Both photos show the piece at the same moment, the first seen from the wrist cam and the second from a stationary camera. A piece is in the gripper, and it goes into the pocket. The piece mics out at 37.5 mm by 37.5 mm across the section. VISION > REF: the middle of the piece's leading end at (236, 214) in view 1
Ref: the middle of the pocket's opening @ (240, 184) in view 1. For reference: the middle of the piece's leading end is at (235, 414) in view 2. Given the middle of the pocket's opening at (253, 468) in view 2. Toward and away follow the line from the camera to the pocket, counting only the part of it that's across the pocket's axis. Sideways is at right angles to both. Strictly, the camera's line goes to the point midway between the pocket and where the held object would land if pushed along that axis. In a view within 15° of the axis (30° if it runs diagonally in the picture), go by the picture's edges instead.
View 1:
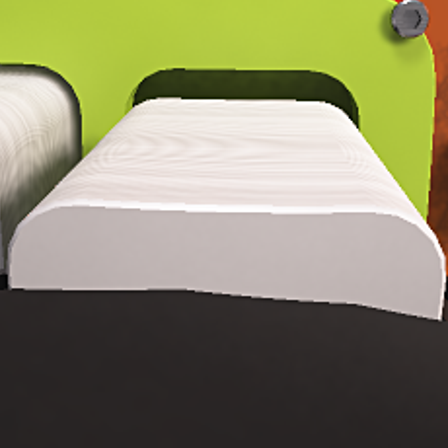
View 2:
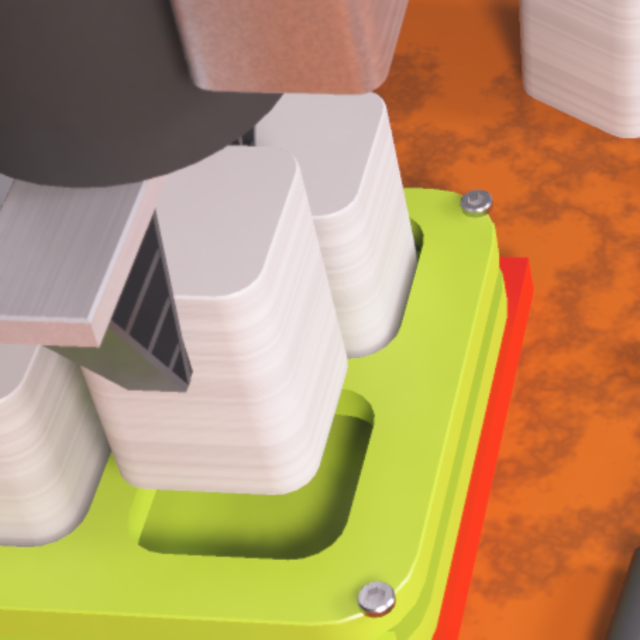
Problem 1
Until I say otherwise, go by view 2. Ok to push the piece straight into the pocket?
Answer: Yes. It's lined up and straight, so push it straight in.
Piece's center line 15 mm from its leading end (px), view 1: (233, 250)
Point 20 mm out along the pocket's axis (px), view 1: (238, 222)
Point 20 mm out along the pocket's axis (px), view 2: (231, 398)
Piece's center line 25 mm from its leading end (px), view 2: (207, 322)
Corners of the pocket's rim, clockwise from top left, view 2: (176, 381), (383, 389), (336, 562), (115, 551)
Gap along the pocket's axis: 15.0 mm
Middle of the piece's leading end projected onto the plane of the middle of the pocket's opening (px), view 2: (251, 466)
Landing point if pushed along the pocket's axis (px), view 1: (237, 187)
